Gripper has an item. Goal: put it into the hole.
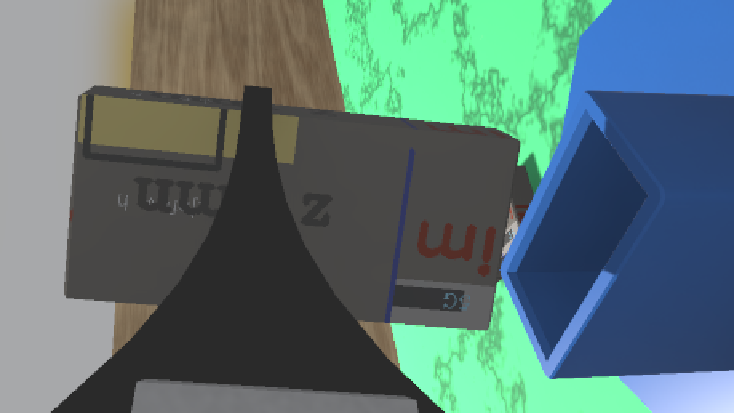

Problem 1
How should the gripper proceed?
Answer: Tilt the item's back end 5 degrees down in the image and 4 degrees towards the camera, pivoting on its leading end. Turn it 29 degrees clockwise, as seen from its back end. Then slide it straight in.
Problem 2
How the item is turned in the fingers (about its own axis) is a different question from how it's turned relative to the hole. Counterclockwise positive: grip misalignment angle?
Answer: +29°
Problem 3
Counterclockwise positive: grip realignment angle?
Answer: -29°
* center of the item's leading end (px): [494, 227]
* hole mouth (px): [565, 239]
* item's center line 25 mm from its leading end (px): [352, 214]
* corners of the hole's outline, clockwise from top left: [586, 118], [640, 195], [546, 352], [510, 272]
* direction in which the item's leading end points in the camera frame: [0.99, 0.10, 0.10]
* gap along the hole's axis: 14.6 mm
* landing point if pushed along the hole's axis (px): [571, 227]
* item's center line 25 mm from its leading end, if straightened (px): [355, 227]
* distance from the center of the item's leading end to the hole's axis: 3.0 mm
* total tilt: 7 degrees
